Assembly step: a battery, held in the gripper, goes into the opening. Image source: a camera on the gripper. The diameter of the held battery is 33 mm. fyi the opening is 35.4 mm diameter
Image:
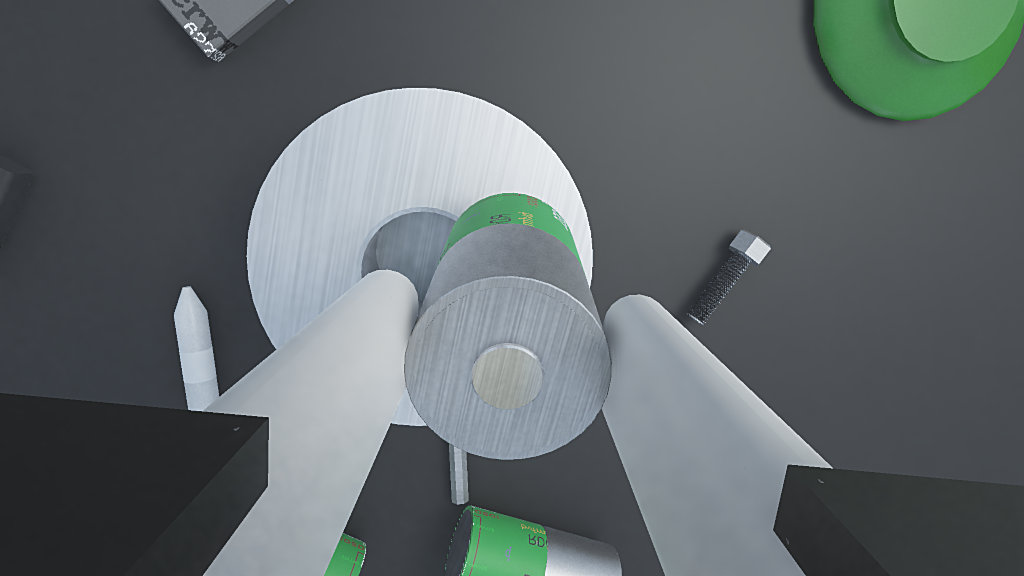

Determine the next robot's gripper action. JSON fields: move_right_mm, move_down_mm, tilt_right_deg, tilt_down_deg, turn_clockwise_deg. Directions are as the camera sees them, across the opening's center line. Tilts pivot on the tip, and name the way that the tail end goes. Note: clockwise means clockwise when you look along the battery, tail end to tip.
{"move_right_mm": -22.8, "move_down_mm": 7.7, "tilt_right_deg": 7, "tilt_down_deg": -9, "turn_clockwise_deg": 0}
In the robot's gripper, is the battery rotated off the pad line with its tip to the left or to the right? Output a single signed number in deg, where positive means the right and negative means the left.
0
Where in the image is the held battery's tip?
(510, 256)
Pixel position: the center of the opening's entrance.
(423, 274)
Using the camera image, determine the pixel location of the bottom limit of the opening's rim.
(425, 333)
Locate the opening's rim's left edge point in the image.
(360, 275)
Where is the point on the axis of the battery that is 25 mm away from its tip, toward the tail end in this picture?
(509, 291)
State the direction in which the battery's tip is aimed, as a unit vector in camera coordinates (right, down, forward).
[0.01, -0.36, 0.93]
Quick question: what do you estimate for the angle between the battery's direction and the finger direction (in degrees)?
9
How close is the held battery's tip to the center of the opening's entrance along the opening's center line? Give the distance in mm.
Can't tell exactly when looking along the axis: about 13 to 31 mm. A look from the side would settle it.
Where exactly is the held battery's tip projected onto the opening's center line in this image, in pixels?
(421, 288)
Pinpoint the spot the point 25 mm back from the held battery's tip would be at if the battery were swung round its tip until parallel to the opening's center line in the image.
(524, 273)
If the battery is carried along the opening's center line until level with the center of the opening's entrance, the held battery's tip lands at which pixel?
(502, 246)
